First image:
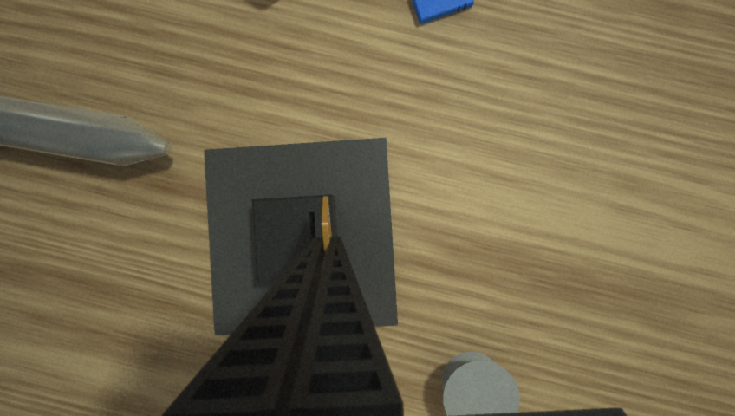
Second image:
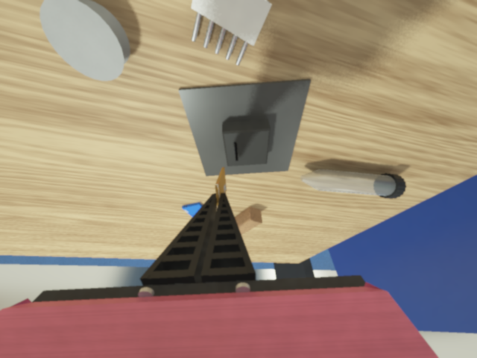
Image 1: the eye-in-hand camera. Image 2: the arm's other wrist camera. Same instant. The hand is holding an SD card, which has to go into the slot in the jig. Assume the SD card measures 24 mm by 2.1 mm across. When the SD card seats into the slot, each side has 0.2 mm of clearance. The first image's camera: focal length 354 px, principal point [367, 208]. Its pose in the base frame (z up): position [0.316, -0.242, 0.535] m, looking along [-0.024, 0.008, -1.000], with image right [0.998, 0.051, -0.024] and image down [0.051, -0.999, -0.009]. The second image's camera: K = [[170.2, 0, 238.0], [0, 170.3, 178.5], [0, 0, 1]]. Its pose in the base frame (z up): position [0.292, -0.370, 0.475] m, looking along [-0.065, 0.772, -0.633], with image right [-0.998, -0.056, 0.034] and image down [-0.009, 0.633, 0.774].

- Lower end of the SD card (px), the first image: [327, 221]
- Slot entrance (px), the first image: [313, 235]
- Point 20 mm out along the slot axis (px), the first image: [305, 238]
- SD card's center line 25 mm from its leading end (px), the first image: [327, 246]
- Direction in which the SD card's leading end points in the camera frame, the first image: [-0.10, -0.36, 0.93]
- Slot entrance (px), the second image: [236, 152]
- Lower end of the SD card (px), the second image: [224, 178]
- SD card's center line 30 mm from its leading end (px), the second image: [218, 197]
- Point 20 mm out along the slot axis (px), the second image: [236, 166]
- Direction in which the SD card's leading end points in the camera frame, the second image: [0.09, -0.49, 0.87]
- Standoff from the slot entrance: 26.9 mm
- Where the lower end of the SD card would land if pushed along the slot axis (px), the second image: [225, 158]
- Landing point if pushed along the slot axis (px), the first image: [334, 219]
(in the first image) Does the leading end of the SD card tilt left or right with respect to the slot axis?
Left
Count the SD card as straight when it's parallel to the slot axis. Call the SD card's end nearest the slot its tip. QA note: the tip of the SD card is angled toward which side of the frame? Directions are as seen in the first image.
Left
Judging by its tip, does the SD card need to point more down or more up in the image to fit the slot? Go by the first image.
down
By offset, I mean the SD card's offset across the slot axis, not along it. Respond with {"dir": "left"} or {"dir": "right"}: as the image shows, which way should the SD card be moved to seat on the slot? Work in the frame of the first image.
{"dir": "left"}
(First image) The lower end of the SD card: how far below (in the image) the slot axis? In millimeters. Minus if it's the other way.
-8.3
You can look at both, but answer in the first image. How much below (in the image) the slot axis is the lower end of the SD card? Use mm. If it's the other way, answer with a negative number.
-8.3
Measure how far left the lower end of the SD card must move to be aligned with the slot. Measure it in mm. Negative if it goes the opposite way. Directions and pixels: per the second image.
-11.4
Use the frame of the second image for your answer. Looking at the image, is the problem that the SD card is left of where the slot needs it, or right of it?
It's left of it.
